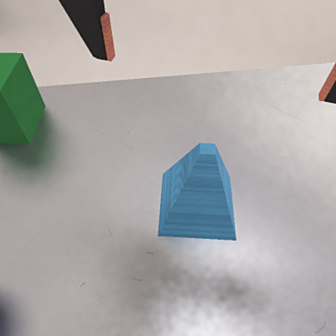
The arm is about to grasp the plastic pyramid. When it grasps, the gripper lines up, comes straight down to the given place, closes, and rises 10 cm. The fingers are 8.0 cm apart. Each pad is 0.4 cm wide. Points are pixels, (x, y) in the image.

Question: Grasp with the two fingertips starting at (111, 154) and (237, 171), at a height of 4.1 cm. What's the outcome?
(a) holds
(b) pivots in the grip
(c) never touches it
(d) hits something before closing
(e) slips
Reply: a
